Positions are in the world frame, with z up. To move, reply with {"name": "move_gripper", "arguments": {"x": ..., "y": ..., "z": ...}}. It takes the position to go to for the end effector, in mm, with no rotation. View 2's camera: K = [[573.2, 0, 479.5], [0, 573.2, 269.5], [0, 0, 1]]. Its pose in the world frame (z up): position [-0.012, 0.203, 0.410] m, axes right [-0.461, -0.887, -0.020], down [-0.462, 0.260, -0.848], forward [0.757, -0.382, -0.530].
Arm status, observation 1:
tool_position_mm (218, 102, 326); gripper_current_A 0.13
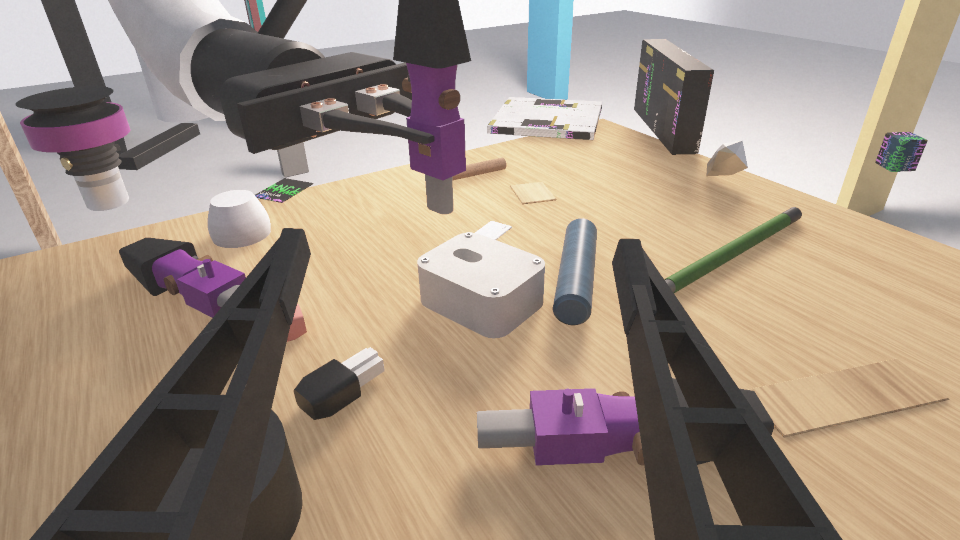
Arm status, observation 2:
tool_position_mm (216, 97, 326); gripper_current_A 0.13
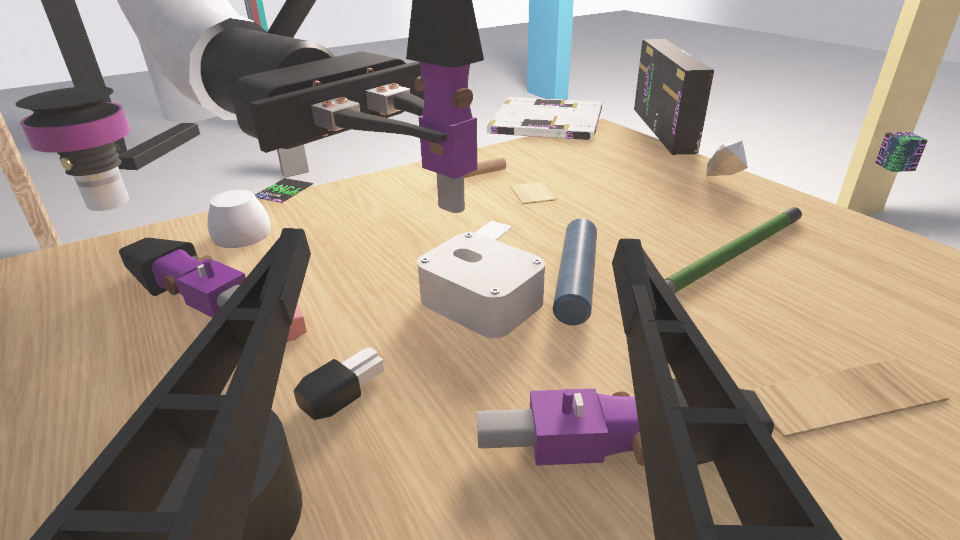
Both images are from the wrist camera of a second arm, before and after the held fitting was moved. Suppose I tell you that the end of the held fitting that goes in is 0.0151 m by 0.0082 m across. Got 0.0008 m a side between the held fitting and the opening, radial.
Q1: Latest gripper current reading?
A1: 0.13 A
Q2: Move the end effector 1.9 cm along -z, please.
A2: {"name": "move_gripper", "arguments": {"x": 216, "y": 97, "z": 307}}
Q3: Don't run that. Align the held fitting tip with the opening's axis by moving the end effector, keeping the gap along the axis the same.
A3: {"name": "move_gripper", "arguments": {"x": 208, "y": 93, "z": 326}}
